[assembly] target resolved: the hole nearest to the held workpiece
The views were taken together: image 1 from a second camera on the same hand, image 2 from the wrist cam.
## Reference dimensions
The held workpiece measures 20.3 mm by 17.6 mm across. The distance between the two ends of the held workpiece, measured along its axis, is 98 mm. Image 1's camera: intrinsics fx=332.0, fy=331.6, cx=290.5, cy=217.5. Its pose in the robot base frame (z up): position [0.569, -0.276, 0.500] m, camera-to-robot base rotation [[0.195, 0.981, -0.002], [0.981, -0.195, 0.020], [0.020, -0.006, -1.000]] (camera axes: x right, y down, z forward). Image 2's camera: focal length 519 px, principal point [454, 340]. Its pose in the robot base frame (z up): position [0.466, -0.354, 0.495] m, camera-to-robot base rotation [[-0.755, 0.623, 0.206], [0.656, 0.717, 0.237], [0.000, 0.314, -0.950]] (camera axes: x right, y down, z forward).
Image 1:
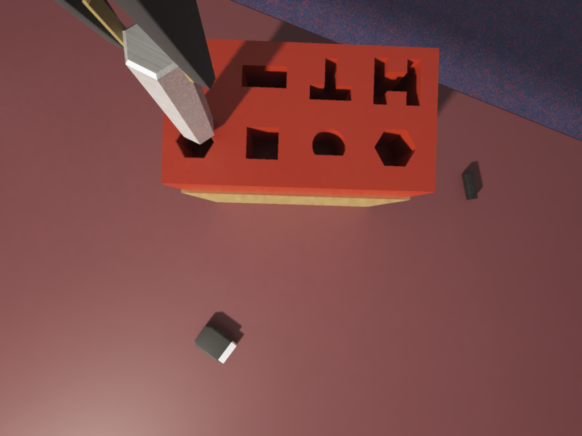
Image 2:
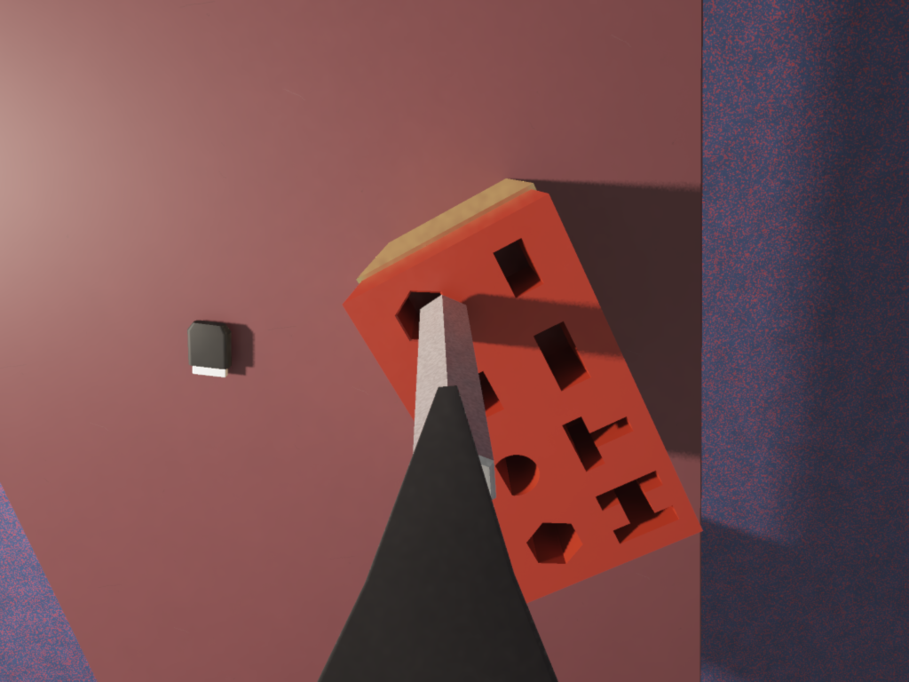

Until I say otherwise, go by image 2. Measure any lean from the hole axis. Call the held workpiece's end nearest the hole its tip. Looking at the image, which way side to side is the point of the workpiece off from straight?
Left
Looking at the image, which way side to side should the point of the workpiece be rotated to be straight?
Right
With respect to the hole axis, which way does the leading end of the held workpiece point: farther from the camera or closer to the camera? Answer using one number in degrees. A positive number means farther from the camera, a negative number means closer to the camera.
-6
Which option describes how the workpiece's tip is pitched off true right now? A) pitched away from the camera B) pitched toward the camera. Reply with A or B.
B
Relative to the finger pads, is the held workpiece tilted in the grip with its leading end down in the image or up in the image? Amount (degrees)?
6° up
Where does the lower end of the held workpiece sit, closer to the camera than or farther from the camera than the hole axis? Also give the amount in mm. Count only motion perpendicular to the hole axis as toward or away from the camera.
1.6 mm closer
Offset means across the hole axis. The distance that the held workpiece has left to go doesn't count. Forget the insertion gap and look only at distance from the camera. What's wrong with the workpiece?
Too close to the camera.
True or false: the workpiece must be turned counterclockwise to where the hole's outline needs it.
True
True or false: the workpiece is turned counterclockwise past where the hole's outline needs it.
False
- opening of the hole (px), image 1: [195, 140]
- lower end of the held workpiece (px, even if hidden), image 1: [198, 127]
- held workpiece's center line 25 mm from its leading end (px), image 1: [192, 115]
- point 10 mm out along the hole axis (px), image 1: [190, 136]
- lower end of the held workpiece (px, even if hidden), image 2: [444, 318]
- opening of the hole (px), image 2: [425, 316]
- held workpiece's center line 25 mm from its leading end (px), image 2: [446, 345]
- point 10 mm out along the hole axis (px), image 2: [423, 324]
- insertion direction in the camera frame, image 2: [0.00, -0.31, 0.95]
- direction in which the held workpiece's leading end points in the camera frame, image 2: [-0.04, -0.41, 0.91]
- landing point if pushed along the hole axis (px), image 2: [444, 315]
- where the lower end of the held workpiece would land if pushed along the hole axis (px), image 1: [200, 129]
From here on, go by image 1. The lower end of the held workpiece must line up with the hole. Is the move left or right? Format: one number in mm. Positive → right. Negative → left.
-3.3
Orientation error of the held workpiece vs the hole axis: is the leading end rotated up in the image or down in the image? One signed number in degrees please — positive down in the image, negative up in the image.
-1
